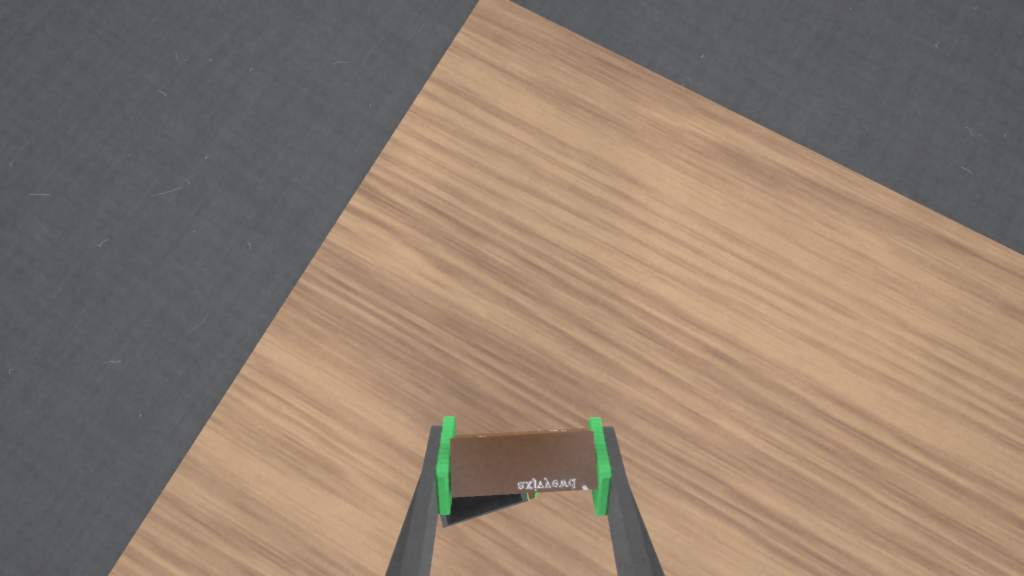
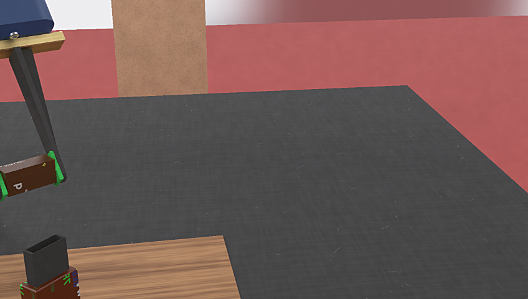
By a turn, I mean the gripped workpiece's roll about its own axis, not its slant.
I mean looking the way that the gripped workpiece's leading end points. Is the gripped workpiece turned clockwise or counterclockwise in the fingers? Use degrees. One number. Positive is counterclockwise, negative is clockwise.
3
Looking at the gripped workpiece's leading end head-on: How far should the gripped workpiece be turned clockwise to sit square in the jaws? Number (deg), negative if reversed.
-3
